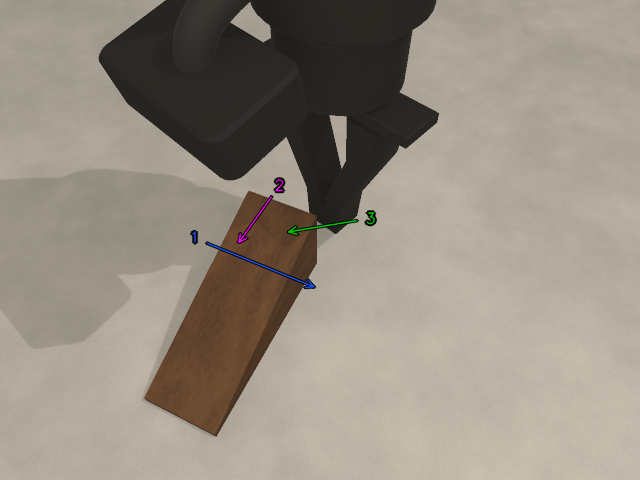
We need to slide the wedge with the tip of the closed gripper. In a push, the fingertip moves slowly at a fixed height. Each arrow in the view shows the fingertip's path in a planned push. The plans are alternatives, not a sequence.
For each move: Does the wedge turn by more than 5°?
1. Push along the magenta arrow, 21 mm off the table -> Yes
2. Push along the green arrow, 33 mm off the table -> Yes
